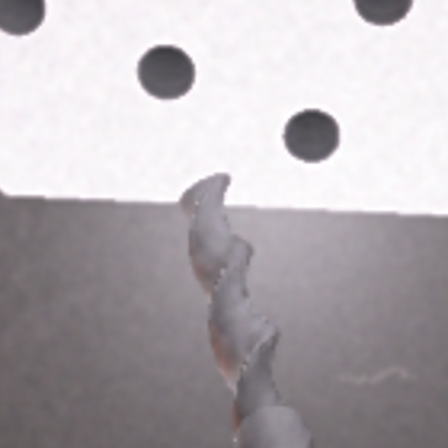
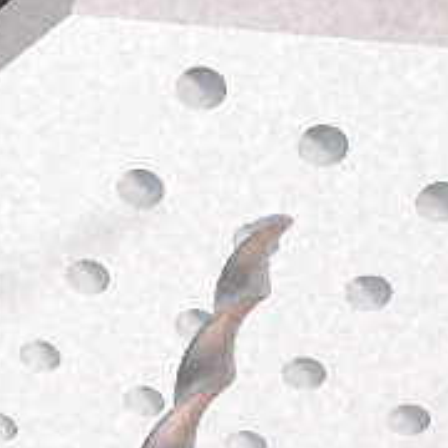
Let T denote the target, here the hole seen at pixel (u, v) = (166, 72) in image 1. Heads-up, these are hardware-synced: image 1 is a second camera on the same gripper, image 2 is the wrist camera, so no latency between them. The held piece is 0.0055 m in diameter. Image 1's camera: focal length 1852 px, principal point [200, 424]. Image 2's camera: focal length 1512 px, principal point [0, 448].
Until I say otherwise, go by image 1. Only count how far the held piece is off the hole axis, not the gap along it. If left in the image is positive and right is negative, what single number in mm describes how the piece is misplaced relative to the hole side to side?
-5 mm

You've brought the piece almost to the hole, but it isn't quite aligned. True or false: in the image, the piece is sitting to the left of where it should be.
False

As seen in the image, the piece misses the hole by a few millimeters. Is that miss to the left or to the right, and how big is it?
To the right, 5 mm

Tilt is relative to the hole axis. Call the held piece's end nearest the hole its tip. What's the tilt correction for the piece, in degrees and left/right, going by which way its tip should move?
11° right

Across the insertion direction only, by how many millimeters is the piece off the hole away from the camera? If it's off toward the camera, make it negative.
+2 mm

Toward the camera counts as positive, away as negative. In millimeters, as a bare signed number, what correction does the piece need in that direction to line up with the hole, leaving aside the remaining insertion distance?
2

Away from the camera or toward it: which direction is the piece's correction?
Toward the camera.
